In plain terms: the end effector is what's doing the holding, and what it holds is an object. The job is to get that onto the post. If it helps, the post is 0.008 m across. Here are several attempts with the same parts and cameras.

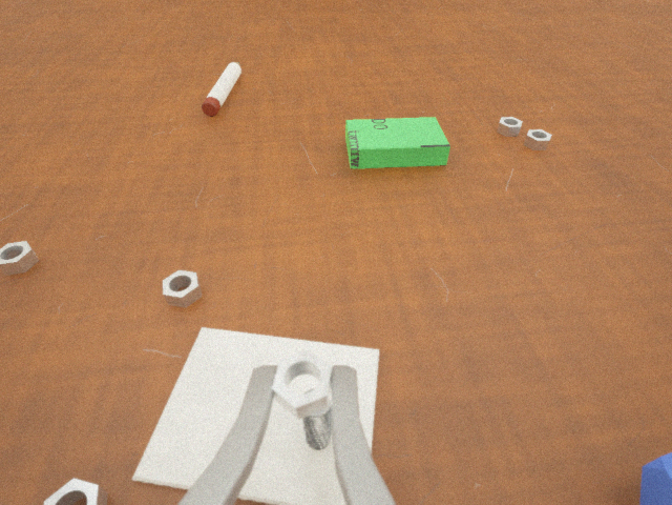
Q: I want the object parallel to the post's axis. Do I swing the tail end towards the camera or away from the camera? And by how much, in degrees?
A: Away, 0.2 degrees
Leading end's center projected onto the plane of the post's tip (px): [305, 400]

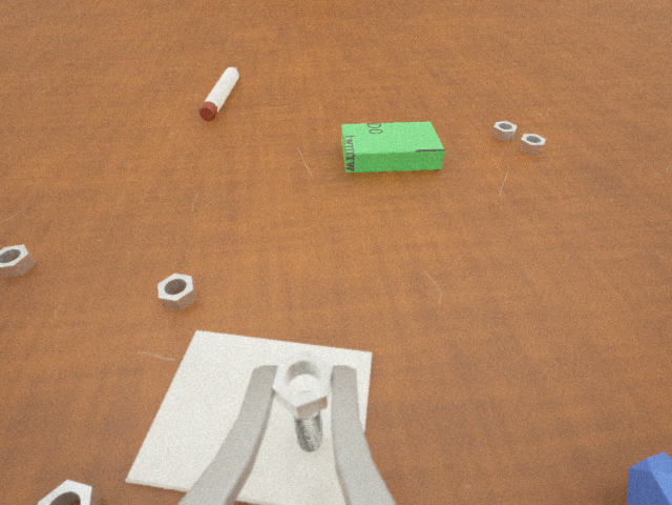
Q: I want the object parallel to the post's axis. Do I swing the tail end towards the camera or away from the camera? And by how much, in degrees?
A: 0.0 degrees
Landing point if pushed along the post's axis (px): [306, 403]

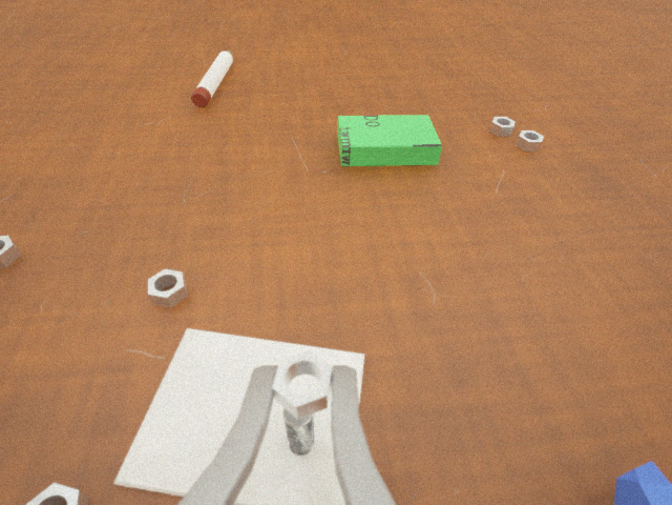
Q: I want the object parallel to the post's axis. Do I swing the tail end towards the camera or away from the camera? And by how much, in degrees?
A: Towards, 2.3 degrees
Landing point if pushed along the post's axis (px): [305, 403]

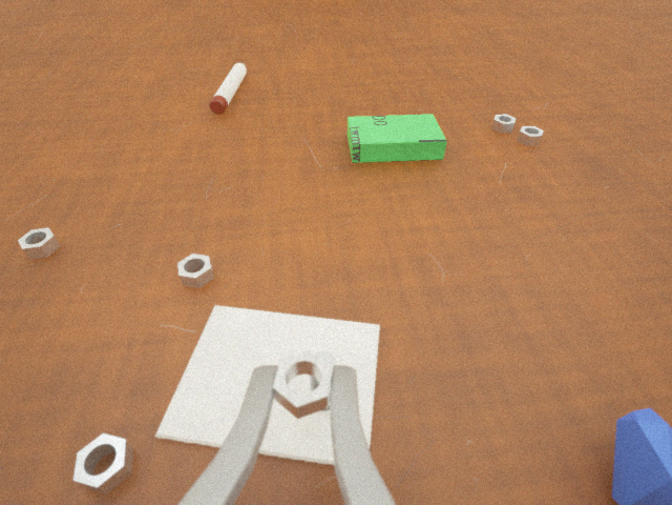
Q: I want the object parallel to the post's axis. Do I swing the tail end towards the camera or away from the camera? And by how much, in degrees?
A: Away, 0.4 degrees
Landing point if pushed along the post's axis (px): [305, 405]

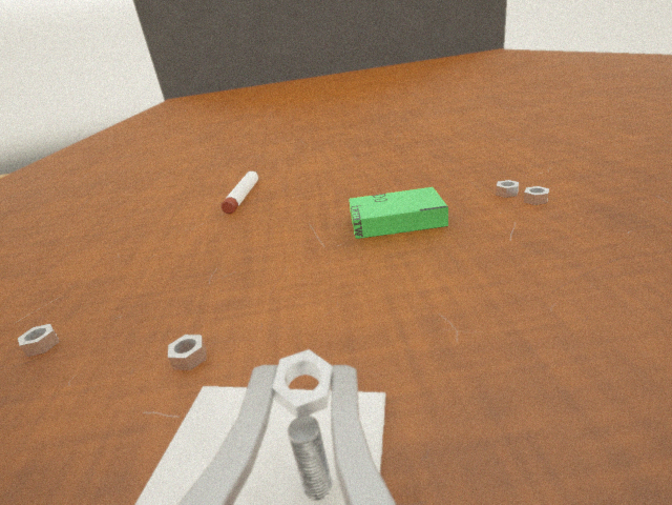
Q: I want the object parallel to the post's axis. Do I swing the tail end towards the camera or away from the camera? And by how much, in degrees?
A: Away, 17.2 degrees
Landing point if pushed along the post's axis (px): [307, 402]

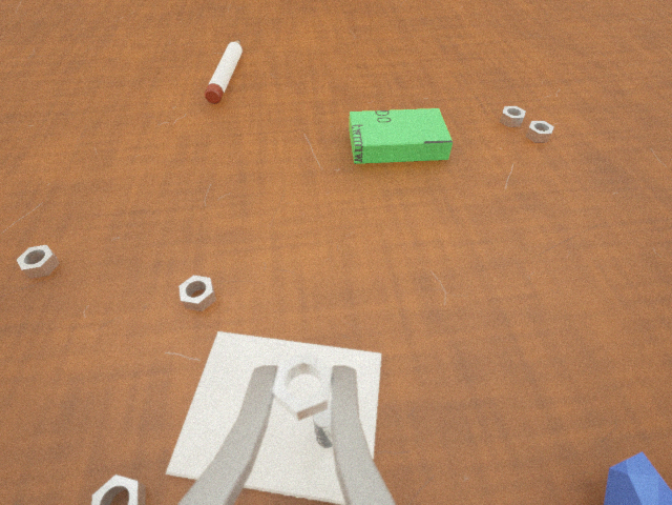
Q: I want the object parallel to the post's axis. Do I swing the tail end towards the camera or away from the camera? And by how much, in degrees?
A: 0.0 degrees
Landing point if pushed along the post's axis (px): [309, 417]
